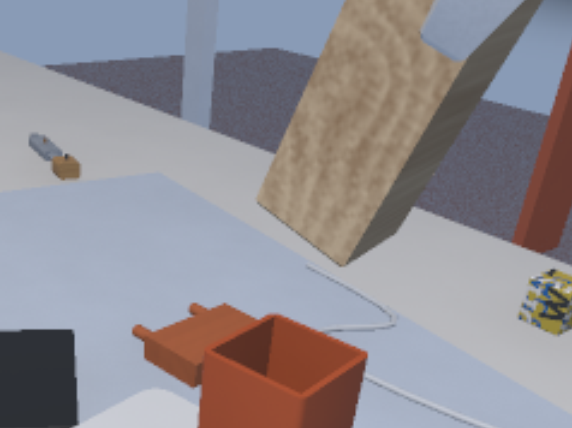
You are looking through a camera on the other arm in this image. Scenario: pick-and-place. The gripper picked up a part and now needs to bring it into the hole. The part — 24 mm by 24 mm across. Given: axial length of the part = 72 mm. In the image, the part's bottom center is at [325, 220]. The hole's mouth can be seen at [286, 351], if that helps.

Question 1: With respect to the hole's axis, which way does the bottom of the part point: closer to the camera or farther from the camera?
farther
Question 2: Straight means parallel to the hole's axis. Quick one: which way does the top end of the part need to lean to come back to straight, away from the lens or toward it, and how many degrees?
Away from the lens, 11.3°
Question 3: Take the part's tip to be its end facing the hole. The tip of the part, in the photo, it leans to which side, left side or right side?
left
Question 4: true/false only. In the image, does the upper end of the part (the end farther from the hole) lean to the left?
false
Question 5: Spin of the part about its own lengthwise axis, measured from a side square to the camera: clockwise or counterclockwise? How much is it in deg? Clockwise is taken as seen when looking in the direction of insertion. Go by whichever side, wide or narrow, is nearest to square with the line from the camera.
18.3 deg clockwise
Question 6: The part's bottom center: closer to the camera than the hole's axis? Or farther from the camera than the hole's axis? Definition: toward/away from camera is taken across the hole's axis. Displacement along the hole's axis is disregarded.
farther
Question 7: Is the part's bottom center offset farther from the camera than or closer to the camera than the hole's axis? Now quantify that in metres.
0.0108 m farther
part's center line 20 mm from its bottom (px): [368, 141]
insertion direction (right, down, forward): [-0.06, 0.85, 0.53]
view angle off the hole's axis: 60.7 deg
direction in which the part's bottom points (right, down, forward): [-0.30, 0.65, 0.70]
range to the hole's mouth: 17.6 cm
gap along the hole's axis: 0.0277 m
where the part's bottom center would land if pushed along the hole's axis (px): [307, 332]
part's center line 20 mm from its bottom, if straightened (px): [340, 127]
